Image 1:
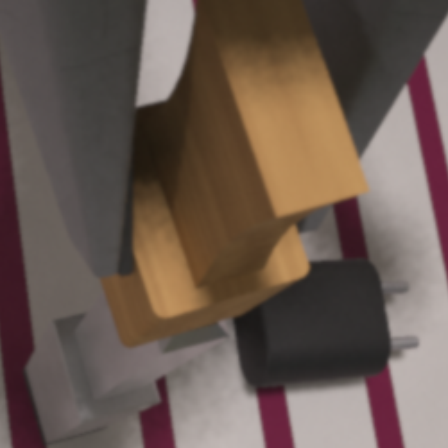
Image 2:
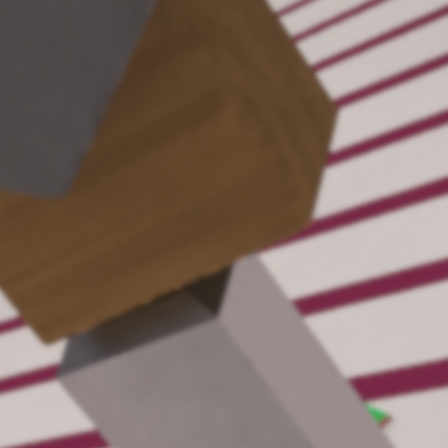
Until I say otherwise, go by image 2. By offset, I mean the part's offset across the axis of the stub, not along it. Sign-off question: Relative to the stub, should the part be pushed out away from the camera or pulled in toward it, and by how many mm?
Out away from the camera, 0.9 mm
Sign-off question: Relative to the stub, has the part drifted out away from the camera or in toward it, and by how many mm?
In toward the camera, 0.9 mm
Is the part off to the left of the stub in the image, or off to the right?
It's off to the right.
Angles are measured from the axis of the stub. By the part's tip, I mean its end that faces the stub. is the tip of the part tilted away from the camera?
no
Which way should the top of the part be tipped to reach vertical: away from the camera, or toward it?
toward
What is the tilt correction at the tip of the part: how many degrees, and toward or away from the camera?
4° away from the camera
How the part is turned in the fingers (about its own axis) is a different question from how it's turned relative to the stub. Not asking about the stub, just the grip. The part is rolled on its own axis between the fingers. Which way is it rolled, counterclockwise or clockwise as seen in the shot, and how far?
Counterclockwise, 2°
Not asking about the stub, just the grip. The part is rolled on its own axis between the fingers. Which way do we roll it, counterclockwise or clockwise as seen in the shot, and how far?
Clockwise, 2°
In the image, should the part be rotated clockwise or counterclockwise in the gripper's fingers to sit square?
clockwise
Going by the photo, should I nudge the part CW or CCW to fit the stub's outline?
Nudge it 2° CW.
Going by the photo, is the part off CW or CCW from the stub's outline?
It's off 2° CCW.
